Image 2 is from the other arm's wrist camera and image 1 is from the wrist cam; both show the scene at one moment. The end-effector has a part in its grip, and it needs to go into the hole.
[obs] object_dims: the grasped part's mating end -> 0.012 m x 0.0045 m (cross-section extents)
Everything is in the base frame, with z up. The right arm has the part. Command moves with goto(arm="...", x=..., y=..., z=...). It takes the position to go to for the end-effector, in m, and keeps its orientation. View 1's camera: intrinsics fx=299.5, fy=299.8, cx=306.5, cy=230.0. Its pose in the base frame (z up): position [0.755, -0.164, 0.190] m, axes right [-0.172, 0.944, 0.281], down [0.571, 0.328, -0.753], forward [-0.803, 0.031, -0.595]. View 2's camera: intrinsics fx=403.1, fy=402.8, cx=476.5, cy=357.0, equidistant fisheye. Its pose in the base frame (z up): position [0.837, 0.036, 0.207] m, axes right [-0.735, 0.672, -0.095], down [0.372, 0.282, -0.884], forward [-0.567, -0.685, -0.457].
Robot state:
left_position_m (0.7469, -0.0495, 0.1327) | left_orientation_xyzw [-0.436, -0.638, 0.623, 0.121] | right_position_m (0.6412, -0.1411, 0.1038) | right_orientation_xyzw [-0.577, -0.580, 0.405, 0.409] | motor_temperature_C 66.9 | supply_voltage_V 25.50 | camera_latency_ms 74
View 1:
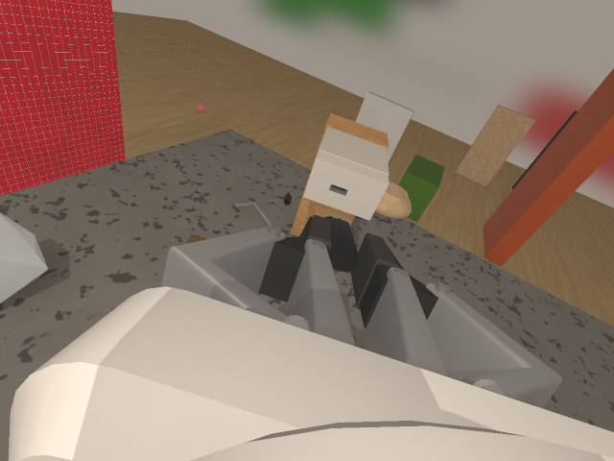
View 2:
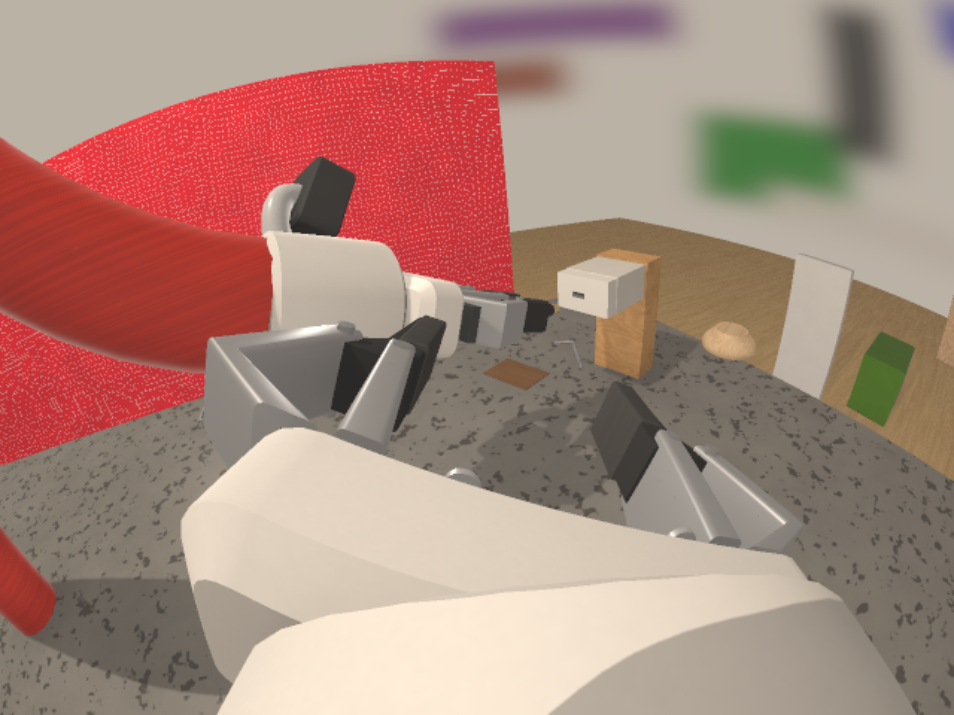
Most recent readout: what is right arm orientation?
[-0.577, -0.580, 0.405, 0.409]
